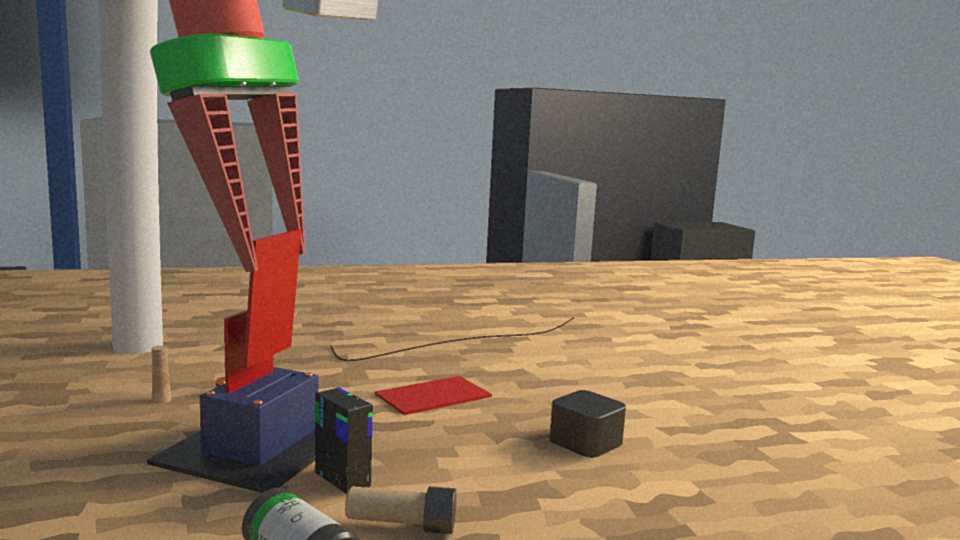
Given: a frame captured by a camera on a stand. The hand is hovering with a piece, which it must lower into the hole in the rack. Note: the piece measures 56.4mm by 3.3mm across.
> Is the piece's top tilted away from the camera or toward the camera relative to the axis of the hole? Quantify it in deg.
Toward, 4°

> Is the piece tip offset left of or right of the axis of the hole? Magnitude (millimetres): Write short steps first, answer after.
Tip at (268, 356), hole at (272, 384)
Gap along the axis ≈ 24.9 mm
Pushed straight in, it lands at (268, 387)
Its miss has a component of 4.4 px left
Scale that way ≈ 1.35 px/mm
Offset = 4.4 / 1.35 = 3.3 mm
Final answer: Left, 3.3 mm

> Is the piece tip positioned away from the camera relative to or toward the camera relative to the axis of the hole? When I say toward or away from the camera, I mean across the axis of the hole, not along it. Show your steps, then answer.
Tip at (268, 356), hole at (272, 384)
Gap along the axis ≈ 24.9 mm
Pushed straight in, it lands at (268, 387)
Its miss has a component of 2.4 px toward the camera
Scale that way ≈ 0.46 px/mm
Offset = 2.4 / 0.46 = 5.2 mm
Final answer: Toward

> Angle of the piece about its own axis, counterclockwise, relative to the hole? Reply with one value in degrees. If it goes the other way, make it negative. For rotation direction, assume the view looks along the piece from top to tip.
0

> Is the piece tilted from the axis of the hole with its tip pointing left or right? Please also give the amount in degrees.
Left, 5°

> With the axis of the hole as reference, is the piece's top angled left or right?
Right

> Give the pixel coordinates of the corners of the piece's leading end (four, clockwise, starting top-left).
(243, 366), (287, 345), (291, 346), (246, 368)

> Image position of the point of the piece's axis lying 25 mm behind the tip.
(270, 325)

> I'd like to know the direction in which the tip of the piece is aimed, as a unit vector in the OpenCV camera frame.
[-0.14, 0.96, 0.24]
